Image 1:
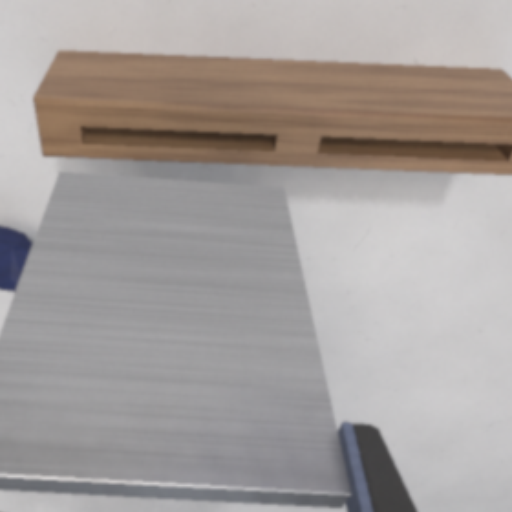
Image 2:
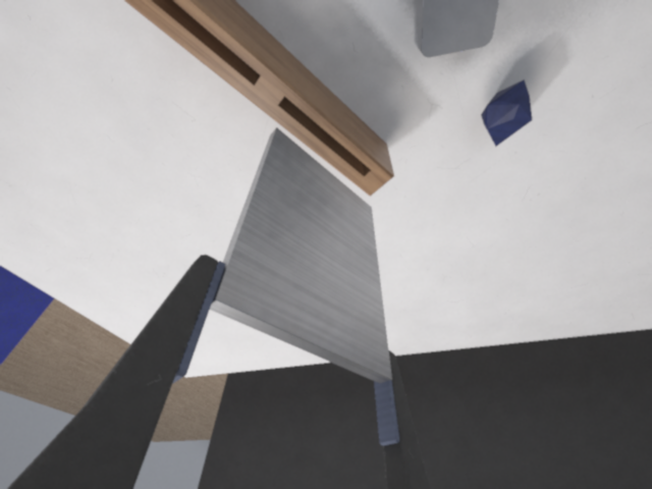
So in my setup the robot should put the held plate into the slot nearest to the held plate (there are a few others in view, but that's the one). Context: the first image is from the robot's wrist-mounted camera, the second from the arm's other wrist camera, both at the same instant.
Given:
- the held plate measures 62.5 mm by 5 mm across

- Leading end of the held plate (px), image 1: [172, 187]
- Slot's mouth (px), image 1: [178, 139]
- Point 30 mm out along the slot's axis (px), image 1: [176, 189]
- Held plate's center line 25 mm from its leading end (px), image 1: [168, 241]
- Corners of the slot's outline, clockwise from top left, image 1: [80, 126], [277, 134], [274, 151], [82, 144]
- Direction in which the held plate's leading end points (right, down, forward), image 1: [0.02, -0.68, 0.73]
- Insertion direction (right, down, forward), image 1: [0.02, -0.68, 0.73]
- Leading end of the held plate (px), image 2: [325, 174]
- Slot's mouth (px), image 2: [328, 140]
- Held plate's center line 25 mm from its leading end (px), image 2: [323, 205]
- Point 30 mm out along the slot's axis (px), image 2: [326, 168]
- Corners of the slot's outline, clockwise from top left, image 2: [284, 95], [371, 170], [363, 176], [277, 105]
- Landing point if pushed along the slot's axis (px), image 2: [327, 143]
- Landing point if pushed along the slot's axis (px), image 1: [175, 134]
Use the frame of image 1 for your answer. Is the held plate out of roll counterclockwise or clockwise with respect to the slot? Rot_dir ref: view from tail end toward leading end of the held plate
Clockwise
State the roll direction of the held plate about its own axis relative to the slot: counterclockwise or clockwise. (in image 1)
Clockwise
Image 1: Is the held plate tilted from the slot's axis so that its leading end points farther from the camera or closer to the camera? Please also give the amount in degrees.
0°
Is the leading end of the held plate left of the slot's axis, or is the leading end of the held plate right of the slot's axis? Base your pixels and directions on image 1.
Left
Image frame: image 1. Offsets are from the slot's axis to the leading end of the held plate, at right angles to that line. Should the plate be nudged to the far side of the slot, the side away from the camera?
Yes
